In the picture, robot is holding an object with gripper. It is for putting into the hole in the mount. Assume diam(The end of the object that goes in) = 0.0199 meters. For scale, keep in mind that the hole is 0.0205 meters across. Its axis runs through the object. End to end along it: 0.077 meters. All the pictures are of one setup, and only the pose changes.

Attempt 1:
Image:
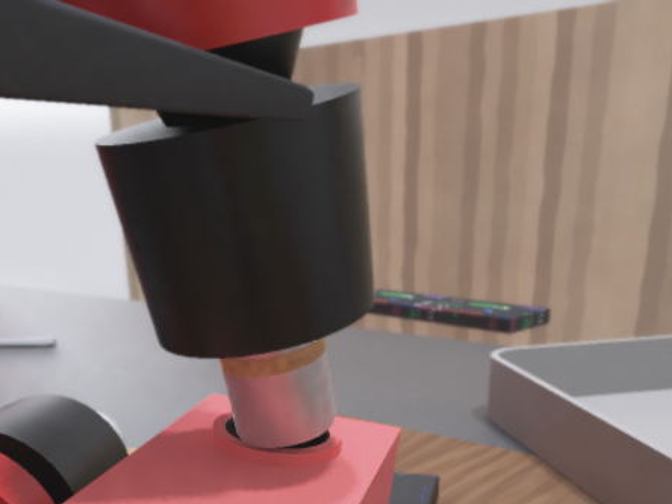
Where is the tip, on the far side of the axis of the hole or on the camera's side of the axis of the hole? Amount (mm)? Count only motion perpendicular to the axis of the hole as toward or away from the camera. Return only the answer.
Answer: 5.0 mm to the camera's side
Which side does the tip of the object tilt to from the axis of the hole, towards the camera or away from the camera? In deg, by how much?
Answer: 5.7 degrees away

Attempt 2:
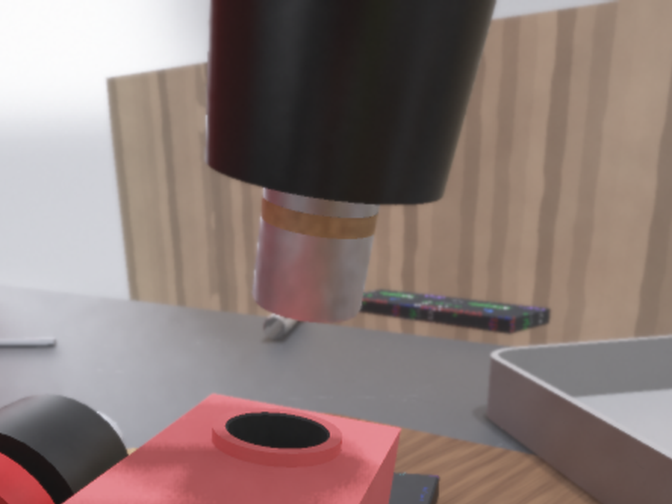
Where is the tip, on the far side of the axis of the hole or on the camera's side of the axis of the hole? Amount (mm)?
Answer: 6.3 mm to the camera's side
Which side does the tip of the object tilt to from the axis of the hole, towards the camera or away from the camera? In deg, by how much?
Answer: 6.2 degrees away

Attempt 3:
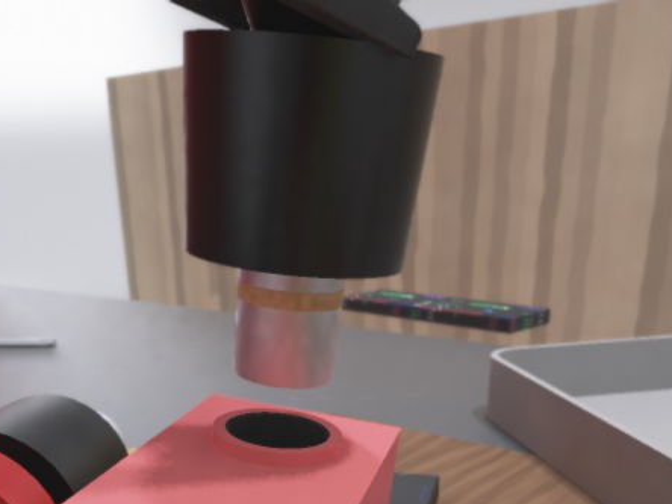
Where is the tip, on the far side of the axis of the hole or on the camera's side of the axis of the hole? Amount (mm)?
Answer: 0.0 mm
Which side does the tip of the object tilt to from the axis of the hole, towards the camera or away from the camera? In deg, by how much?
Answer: 0.0 degrees

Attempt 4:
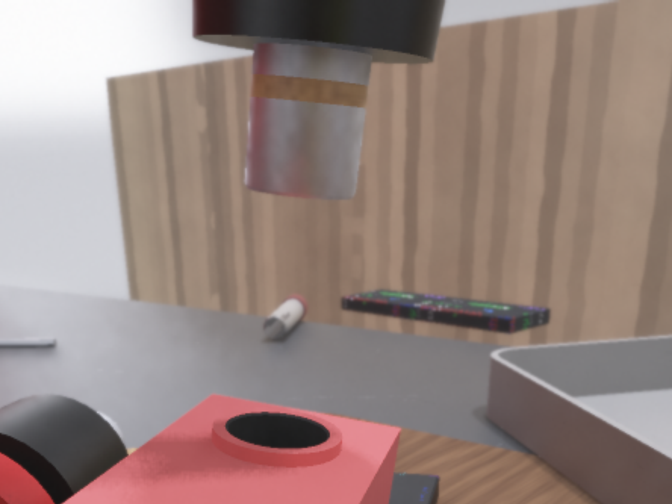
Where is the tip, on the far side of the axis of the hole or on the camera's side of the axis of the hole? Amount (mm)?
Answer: 0.3 mm to the far side
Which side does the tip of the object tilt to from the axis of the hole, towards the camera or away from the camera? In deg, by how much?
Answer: 0.0 degrees

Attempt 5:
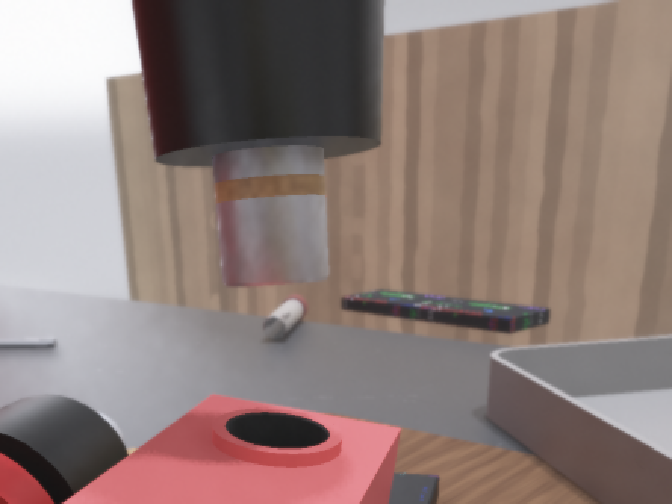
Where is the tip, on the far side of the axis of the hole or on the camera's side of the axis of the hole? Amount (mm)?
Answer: 0.7 mm to the camera's side
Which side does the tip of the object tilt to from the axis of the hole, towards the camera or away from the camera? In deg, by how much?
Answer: 8.2 degrees towards

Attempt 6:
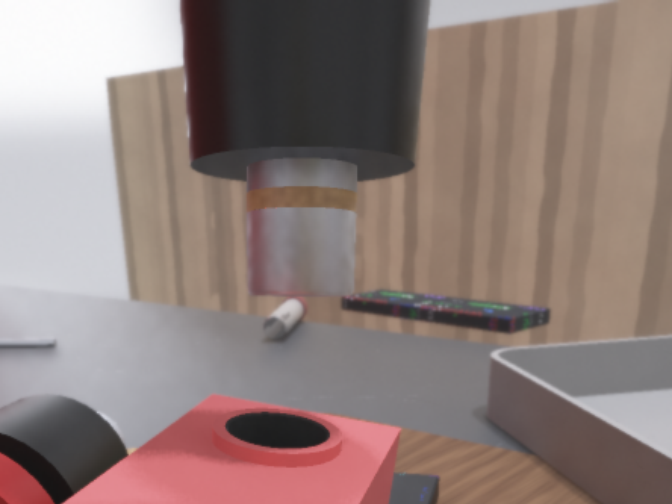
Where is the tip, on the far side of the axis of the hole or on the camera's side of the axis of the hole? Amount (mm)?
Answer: 1.3 mm to the camera's side
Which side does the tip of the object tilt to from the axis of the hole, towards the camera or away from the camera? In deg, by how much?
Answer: 11.7 degrees towards

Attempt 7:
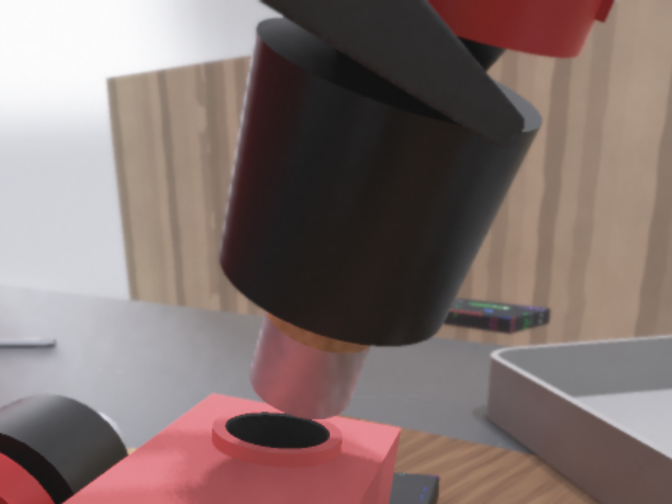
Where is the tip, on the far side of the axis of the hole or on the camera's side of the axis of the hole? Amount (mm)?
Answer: 7.3 mm to the camera's side
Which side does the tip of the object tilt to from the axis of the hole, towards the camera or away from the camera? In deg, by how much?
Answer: 14.5 degrees away

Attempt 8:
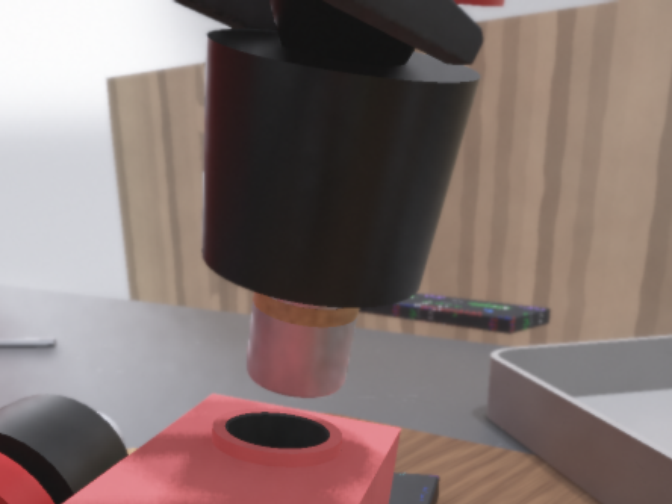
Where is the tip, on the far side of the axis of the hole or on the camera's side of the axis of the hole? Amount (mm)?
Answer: 0.7 mm to the far side
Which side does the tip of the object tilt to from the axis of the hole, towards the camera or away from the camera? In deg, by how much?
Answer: 9.3 degrees away
